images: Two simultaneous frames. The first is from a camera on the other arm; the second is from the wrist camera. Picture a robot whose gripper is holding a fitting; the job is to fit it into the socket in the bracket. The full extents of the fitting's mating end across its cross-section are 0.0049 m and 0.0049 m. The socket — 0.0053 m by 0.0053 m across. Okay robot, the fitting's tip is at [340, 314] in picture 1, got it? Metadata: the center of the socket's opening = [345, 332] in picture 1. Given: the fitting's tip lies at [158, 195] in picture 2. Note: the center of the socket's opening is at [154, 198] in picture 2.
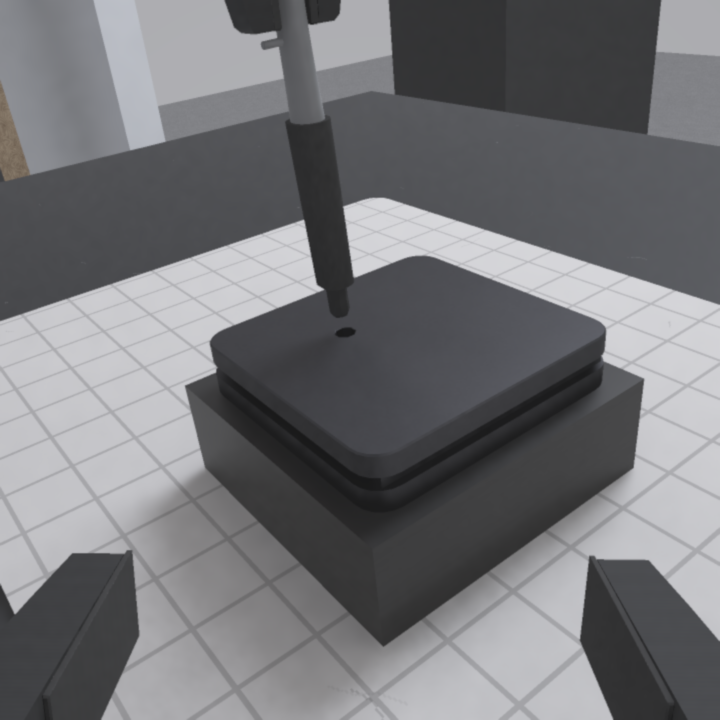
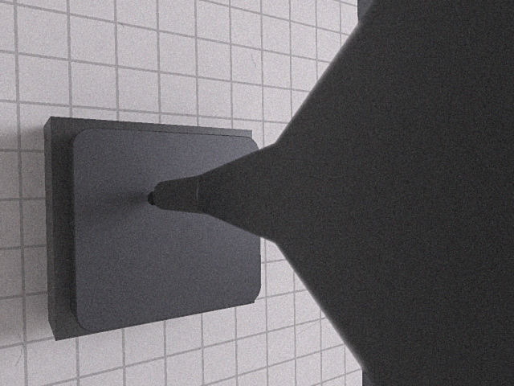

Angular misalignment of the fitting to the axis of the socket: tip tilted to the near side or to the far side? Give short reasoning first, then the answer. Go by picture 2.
If it were straight, the fitting would be seen about 18° from end-on
It's seen about 16° from end-on
Its back end leans 18 - 16 = 2° to the near side, so its tip points to the far side
Final answer: far side
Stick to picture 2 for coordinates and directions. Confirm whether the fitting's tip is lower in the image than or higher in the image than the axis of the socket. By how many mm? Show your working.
Tip at [158, 195], socket at [154, 198]
Gap along the axis ≈ 4.8 mm
Pushed straight in, it lands at [154, 195]
Its miss has a component of 2.9 px toward the top of the picture
Scale that way ≈ 2.59 px/mm
Offset = 2.9 / 2.59 = 1.1 mm
Final answer: 1.1 mm higher
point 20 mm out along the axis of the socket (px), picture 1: [337, 260]
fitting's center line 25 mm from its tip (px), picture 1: [324, 221]
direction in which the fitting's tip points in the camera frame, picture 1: [0.13, 0.85, 0.51]
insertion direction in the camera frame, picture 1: [0.09, 0.86, 0.51]
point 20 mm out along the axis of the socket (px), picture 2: [172, 199]
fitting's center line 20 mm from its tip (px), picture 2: [174, 195]
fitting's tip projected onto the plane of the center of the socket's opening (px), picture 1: [342, 330]
